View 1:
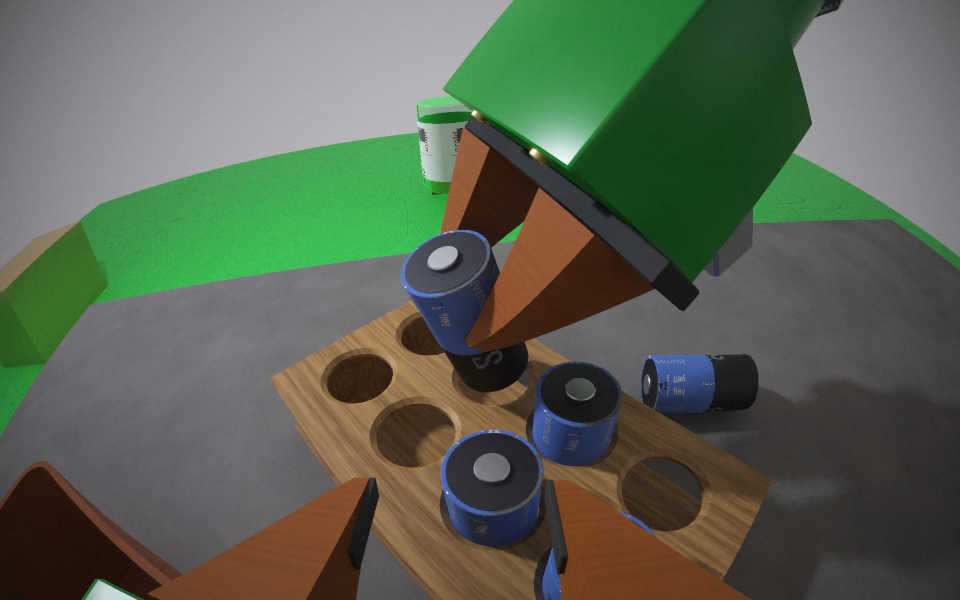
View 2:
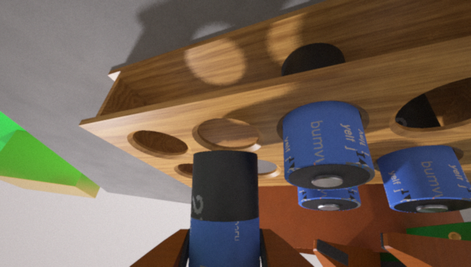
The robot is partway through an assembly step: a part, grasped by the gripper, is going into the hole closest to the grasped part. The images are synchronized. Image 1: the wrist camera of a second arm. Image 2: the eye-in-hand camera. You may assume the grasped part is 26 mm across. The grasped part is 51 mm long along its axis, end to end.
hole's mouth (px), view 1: x=493, y=375
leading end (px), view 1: x=492, y=360
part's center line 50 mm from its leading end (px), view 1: x=444, y=260
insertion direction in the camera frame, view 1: [0.04, 0.81, 0.58]
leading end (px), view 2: x=225, y=154
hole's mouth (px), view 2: x=227, y=138
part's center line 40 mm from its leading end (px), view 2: x=224, y=263
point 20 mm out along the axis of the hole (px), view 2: x=221, y=185
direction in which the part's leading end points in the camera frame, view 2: [0.00, -0.97, 0.23]
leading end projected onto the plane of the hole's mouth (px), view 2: x=227, y=138
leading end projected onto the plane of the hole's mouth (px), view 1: x=493, y=374
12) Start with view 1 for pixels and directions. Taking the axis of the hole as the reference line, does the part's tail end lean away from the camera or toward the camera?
toward
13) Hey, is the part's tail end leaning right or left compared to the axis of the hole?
left
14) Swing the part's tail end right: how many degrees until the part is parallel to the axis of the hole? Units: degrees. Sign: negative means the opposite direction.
14
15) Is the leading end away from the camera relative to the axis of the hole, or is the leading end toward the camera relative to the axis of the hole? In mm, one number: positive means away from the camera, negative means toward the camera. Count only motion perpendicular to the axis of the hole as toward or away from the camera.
0.1
